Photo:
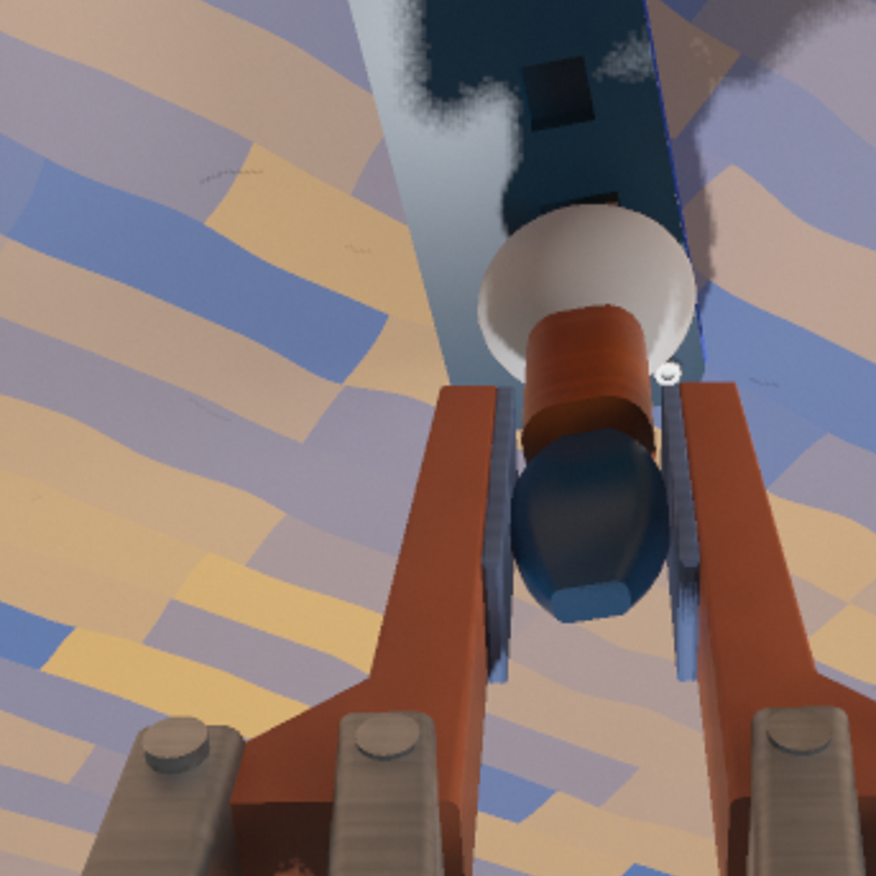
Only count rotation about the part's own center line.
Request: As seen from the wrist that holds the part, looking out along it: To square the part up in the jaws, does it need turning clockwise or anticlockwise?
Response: Clockwise
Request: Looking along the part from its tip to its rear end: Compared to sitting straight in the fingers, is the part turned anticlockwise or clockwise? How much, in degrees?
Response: Clockwise, 10 degrees
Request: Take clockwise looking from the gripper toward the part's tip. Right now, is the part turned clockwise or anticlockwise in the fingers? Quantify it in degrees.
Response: Anticlockwise, 10 degrees
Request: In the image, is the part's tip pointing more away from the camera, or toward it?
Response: Away
